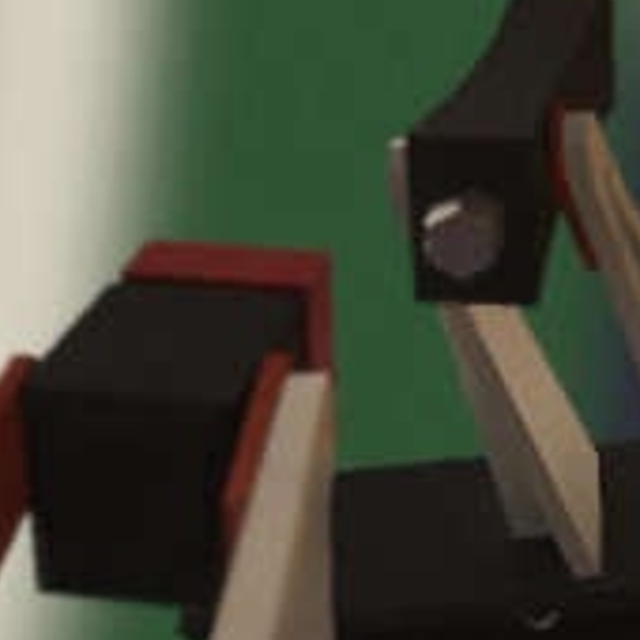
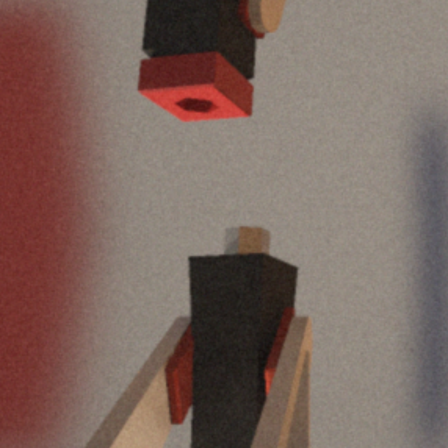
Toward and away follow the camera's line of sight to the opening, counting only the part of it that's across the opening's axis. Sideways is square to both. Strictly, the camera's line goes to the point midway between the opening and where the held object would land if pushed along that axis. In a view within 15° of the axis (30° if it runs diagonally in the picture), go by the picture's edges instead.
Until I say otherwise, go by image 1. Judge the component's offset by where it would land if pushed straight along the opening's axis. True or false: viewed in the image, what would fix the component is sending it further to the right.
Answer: False
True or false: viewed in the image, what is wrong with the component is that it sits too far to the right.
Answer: True
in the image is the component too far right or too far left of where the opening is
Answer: too far right
